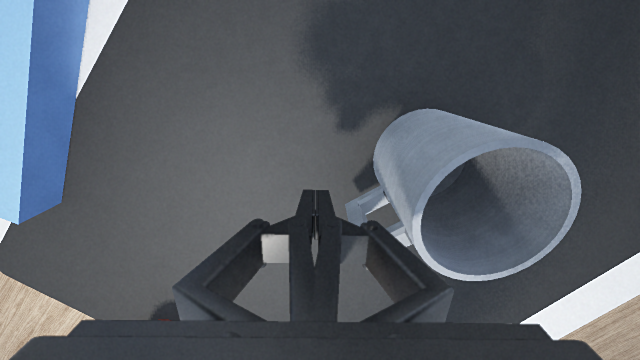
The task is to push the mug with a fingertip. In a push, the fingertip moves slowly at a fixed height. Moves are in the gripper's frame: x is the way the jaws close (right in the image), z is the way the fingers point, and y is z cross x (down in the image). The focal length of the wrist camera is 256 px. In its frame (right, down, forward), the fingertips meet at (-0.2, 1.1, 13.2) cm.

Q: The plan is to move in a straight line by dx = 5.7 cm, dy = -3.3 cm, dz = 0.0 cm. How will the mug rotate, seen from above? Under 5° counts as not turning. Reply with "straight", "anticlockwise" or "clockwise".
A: clockwise
